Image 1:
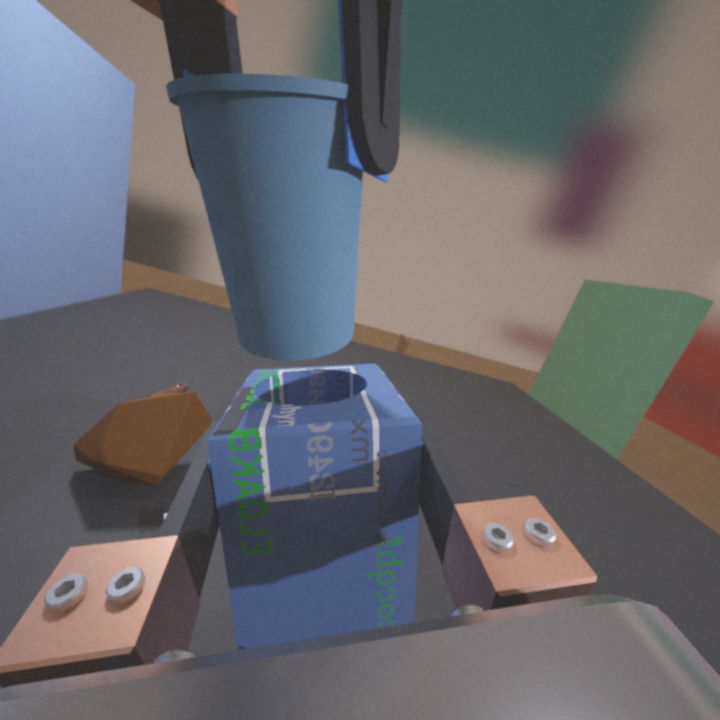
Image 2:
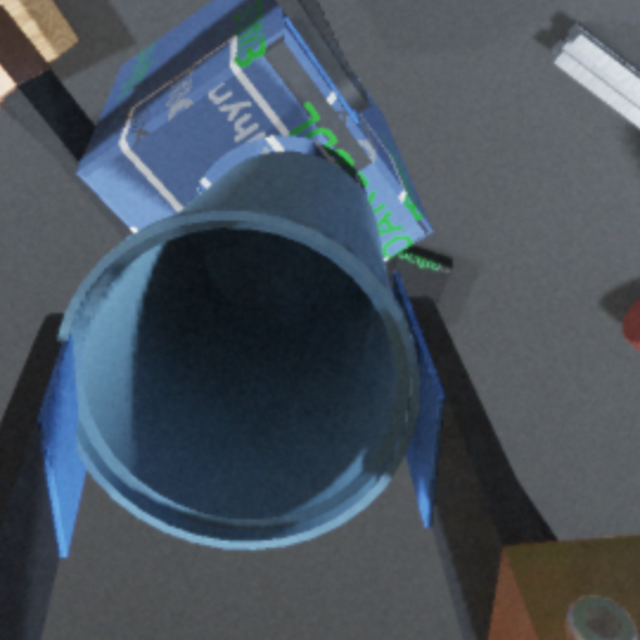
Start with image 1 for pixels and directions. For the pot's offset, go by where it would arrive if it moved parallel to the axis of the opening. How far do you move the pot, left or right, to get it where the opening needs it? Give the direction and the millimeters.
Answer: 3.3 mm right
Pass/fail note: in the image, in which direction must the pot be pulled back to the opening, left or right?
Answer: Right
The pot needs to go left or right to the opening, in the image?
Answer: Right
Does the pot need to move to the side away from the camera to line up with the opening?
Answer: Yes
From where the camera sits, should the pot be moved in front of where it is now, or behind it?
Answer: behind
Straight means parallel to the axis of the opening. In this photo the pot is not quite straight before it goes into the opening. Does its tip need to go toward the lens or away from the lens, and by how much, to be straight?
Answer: Toward the lens, 17°
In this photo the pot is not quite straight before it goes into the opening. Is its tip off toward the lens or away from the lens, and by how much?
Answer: Away from the lens, 17°
